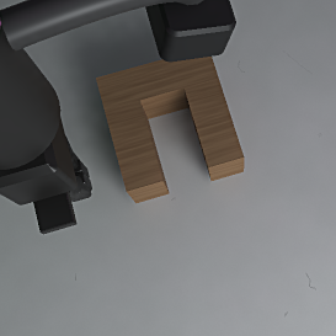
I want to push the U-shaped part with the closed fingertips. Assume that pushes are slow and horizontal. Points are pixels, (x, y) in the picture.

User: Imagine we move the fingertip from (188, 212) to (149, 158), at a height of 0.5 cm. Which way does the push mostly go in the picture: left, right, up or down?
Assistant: up

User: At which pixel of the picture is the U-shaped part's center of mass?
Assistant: (170, 120)

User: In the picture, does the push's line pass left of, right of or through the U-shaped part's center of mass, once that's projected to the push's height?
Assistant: Left of it

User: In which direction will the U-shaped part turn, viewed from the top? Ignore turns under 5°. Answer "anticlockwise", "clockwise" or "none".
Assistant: clockwise
